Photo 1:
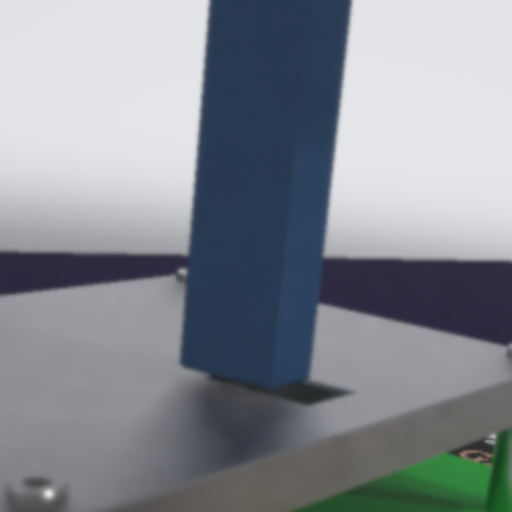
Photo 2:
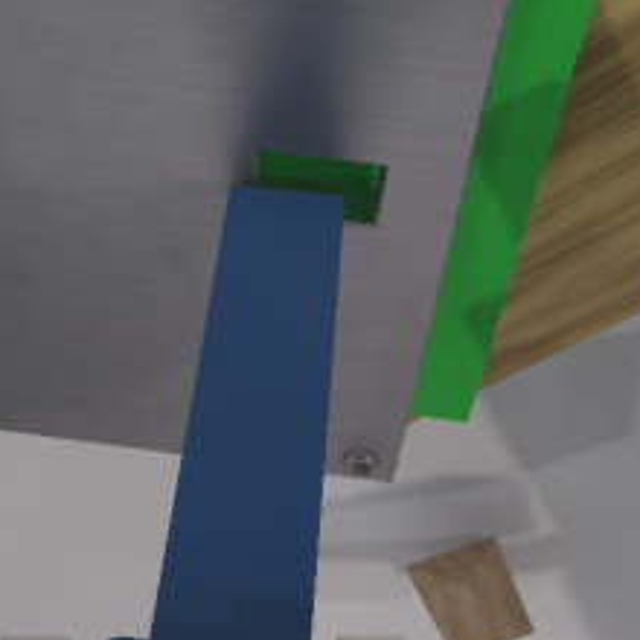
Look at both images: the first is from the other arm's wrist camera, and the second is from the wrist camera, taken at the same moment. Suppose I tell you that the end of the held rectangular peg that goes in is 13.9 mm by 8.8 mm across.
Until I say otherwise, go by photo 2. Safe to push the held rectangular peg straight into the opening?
No. Twist the held rectangular peg 2° clockwise, as seen from its tail end. Move the held rectangular peg 3 mm right and 4 mm towards the camera. Then slide it straight in.
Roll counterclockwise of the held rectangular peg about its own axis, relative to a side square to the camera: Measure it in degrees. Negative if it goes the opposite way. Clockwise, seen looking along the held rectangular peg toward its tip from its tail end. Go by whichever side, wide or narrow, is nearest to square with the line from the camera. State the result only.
3
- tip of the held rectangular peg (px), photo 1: (244, 374)
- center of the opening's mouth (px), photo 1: (281, 384)
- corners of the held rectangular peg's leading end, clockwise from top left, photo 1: (184, 368), (221, 361), (303, 381), (269, 389)
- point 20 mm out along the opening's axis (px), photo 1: (295, 226)
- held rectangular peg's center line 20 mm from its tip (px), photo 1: (259, 214)
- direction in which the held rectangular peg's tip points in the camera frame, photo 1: [-0.11, 0.94, 0.31]
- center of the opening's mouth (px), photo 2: (316, 190)
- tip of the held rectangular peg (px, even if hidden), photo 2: (286, 214)
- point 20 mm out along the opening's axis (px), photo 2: (304, 315)
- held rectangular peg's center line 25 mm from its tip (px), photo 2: (266, 370)
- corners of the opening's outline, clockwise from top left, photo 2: (256, 152), (384, 167), (373, 227), (251, 212)
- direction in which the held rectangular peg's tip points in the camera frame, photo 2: [0.13, -0.64, 0.76]
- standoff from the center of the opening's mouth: 1 mm
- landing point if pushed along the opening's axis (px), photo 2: (287, 208)
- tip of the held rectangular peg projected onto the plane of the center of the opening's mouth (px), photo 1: (243, 383)
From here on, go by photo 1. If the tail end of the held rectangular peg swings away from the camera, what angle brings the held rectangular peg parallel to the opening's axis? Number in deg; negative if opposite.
-1
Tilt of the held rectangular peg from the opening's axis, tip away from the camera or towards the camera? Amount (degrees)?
1° towards
